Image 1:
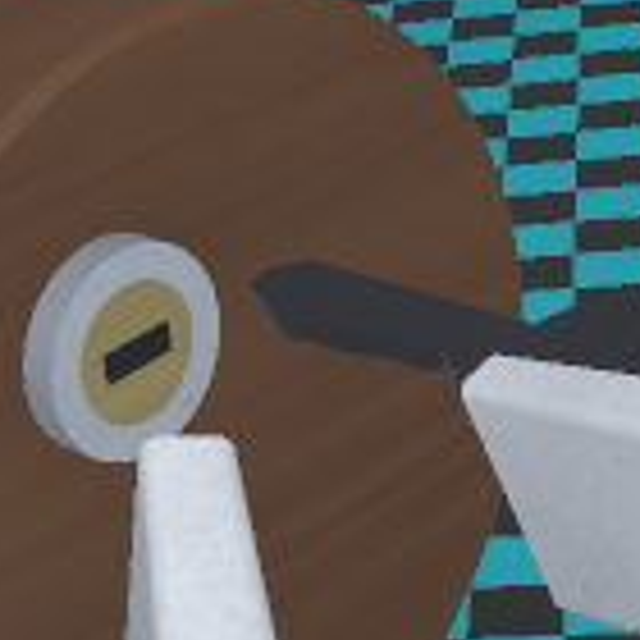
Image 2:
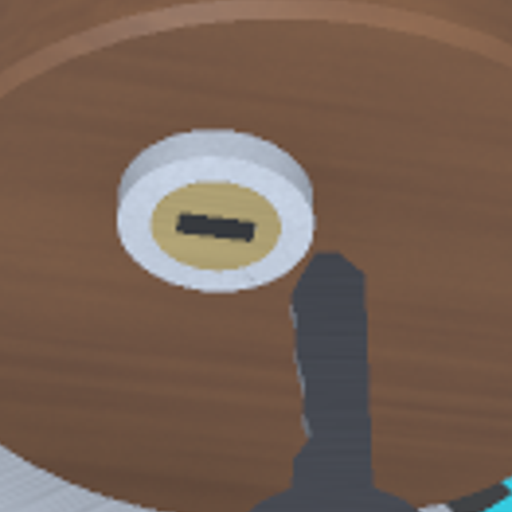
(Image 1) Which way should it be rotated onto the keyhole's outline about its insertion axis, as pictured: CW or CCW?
CW
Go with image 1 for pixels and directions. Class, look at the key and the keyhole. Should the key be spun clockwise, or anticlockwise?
clockwise
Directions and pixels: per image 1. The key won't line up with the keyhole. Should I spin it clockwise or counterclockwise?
Spin it 12° clockwise.
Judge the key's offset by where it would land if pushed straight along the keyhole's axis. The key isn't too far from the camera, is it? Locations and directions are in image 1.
Yes, it is.
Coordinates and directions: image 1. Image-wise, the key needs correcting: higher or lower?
Lower
